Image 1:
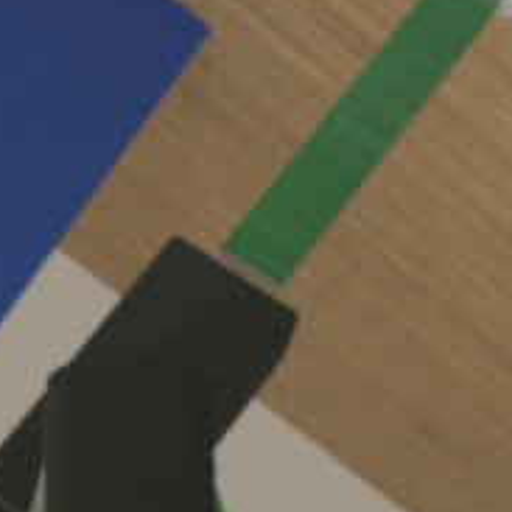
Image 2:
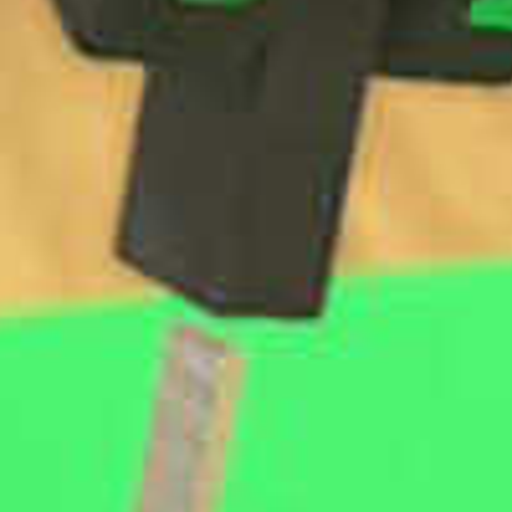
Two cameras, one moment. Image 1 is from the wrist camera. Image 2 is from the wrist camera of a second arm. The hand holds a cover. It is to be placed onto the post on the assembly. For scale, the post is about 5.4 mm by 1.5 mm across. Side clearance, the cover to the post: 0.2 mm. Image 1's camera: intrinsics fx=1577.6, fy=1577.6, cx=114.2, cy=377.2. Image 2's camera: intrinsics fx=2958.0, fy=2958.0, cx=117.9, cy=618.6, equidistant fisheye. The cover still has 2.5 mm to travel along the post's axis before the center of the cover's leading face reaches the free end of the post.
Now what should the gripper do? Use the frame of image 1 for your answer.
It's lined up and straight, so push it straight on.
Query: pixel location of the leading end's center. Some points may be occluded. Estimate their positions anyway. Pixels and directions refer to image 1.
[231, 295]
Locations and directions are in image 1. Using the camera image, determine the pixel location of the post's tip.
[249, 271]
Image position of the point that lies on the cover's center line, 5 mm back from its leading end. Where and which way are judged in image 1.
[192, 343]
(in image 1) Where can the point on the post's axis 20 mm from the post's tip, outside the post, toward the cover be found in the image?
[90, 473]
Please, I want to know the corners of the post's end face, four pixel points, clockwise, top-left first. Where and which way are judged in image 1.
[220, 247], [281, 286], [278, 296], [217, 257]
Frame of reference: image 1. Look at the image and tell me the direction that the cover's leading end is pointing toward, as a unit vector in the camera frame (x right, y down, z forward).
[0.57, -0.72, 0.40]
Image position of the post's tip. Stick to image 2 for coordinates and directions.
[206, 335]
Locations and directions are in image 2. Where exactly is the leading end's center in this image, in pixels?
[214, 290]
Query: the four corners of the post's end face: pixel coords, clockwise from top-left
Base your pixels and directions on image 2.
[167, 318], [190, 319], [245, 351], [222, 351]
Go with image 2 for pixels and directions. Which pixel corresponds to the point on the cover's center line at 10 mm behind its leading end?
[249, 104]
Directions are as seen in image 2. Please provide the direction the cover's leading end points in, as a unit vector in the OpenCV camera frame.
[-0.17, 0.92, 0.35]
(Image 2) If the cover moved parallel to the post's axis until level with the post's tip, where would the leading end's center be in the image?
[206, 335]
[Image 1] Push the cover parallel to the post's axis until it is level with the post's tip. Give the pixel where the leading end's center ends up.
[249, 271]
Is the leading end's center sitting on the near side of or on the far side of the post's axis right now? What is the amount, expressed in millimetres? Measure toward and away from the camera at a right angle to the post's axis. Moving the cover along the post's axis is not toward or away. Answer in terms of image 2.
0 mm
